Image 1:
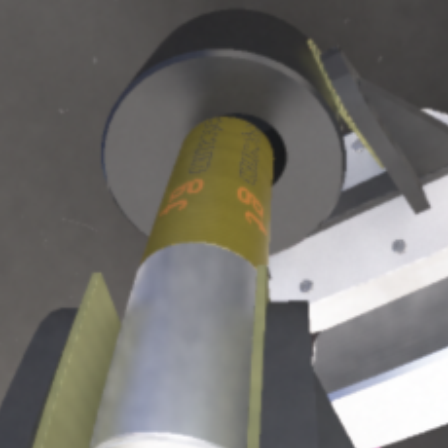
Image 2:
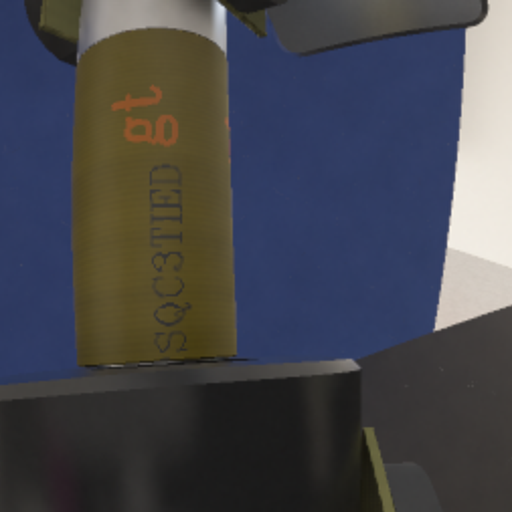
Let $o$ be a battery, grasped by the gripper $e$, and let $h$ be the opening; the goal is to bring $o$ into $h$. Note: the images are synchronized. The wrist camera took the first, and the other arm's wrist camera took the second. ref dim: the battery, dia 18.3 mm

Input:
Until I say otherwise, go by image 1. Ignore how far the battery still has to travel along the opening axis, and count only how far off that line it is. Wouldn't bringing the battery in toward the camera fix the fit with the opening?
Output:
Yes

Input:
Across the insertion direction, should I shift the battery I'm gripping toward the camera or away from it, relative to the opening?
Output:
I should shift it toward the camera.

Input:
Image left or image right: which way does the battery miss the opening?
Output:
Image left

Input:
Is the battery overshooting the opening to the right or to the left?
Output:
left
